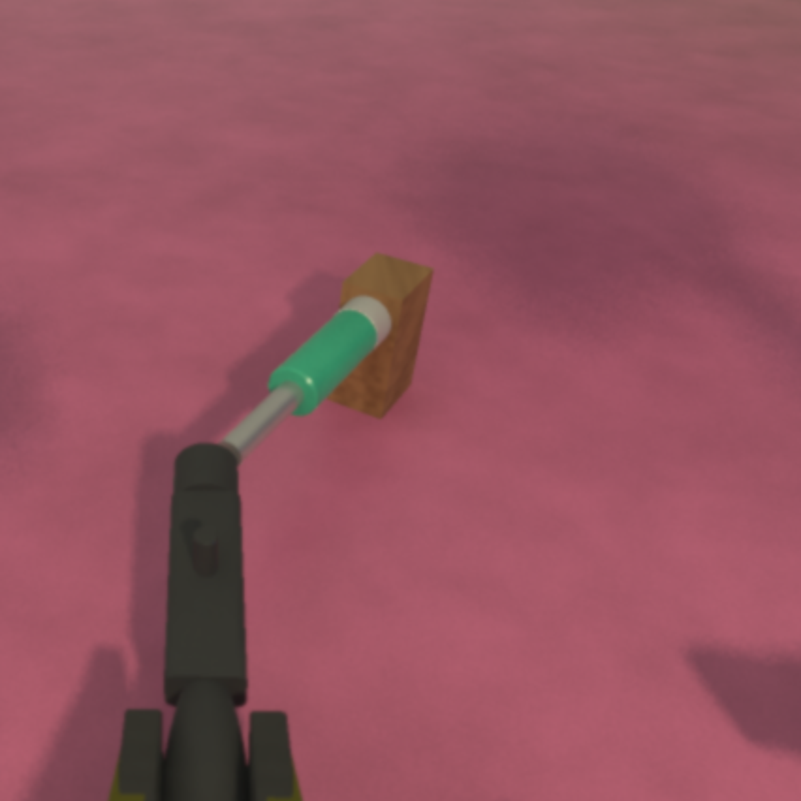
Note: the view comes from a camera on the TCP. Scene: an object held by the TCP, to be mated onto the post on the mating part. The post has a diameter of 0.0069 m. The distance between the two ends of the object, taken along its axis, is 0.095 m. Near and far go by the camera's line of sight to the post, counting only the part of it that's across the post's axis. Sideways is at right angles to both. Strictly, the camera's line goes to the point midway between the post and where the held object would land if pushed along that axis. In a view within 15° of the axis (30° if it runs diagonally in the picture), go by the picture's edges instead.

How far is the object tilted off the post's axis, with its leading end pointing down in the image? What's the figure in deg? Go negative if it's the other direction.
-31
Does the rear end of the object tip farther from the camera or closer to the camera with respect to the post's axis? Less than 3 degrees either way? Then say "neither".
Closer
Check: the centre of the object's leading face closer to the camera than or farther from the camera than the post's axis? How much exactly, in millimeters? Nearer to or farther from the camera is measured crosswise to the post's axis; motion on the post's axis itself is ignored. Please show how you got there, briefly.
Leading end at (205, 464), post at (228, 454)
Gap along the axis ≈ 5.9 mm
Pushed straight on, it lands at (220, 450)
Its miss has a component of 3.3 px farther from the camera
Scale that way ≈ 3.04 px/mm
Offset = 3.3 / 3.04 = 1.1 mm
Final answer: Farther, 1.1 mm
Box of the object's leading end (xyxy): [174, 441, 237, 486]
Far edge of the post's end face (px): (220, 461)
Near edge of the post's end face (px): (236, 447)
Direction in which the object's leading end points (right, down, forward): [0.04, -0.67, 0.74]
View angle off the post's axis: 47 degrees
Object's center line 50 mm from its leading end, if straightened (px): (57, 607)
